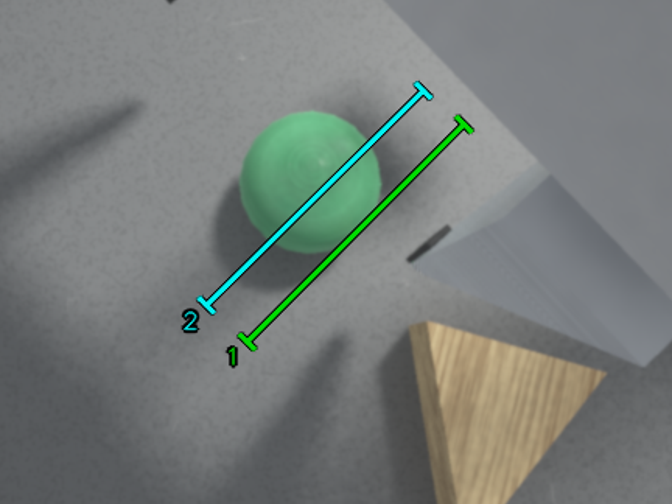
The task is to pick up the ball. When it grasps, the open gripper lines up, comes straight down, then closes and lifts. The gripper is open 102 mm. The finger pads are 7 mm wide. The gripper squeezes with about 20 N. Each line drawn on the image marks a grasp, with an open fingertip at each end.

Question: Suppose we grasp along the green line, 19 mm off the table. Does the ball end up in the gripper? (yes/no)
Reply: no
